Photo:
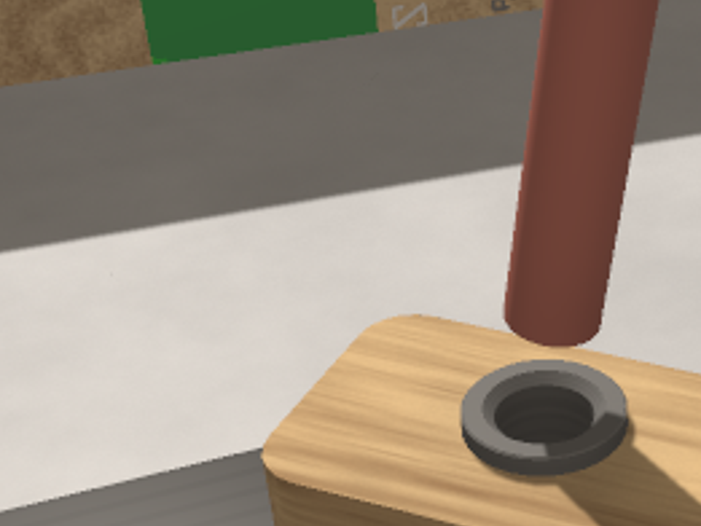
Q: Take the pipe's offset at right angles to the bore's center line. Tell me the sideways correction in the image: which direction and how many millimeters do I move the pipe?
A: Left, 2 mm
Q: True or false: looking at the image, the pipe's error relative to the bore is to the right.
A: True
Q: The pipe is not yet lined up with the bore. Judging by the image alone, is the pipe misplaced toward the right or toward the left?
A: Toward the right
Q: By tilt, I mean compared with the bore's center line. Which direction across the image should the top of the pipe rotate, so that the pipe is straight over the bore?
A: Left
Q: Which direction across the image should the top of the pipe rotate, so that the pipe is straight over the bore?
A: Left
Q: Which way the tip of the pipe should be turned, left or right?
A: It should be turned to the right.
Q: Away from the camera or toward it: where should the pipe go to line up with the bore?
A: Toward it
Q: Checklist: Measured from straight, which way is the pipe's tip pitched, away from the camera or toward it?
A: The tip is pitched 3° away from the camera.
